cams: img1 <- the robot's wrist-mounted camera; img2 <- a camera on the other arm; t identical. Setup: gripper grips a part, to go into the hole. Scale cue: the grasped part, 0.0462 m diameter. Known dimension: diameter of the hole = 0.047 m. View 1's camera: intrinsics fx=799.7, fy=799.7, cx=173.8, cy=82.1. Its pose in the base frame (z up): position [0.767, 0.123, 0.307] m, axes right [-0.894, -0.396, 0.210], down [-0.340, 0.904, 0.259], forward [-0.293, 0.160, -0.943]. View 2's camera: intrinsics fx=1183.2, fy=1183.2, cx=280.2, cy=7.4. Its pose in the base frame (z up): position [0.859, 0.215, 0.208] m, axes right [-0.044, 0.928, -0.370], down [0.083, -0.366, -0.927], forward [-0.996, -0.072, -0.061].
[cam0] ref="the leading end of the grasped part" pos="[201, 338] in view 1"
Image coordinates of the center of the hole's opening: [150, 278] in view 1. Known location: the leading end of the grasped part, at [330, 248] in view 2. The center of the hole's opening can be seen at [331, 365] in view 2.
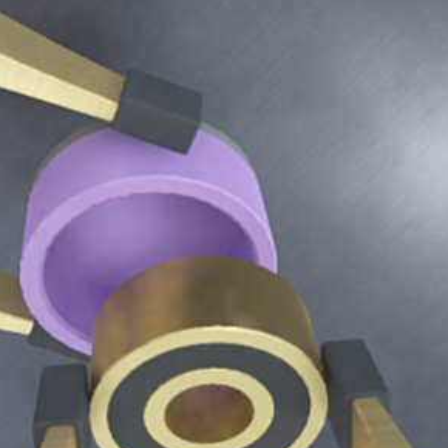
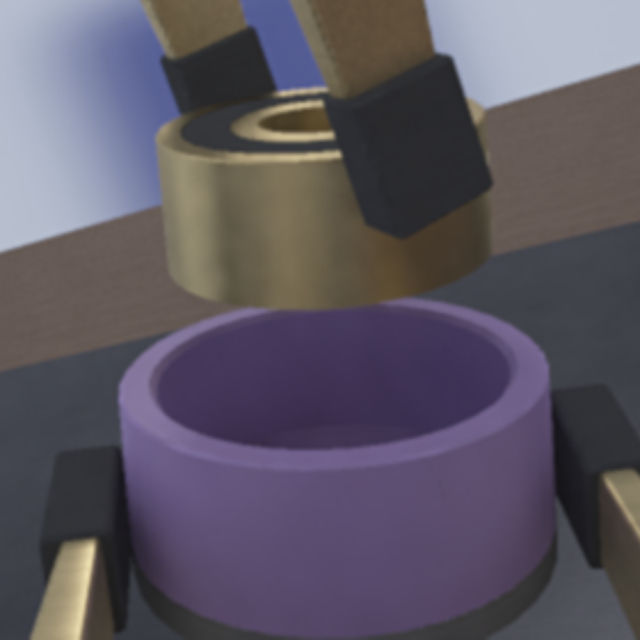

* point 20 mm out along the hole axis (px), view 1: [154, 351]
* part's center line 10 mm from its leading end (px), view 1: [205, 376]
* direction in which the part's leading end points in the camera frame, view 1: [-0.05, -0.50, 0.87]
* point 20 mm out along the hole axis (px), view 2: [321, 219]
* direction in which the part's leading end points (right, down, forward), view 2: [0.09, 0.99, 0.12]
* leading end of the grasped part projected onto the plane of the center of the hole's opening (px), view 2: [336, 333]
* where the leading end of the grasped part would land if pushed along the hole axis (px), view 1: [195, 294]

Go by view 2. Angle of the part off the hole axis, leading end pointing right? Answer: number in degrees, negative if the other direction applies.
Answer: +1

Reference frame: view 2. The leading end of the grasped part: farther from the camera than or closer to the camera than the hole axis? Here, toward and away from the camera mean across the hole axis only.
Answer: farther

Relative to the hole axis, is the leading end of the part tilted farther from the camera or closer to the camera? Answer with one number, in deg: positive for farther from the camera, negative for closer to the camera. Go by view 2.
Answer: +2

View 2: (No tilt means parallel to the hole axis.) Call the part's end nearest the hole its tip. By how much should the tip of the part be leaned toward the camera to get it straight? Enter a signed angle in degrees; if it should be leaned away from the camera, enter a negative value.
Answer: 2°
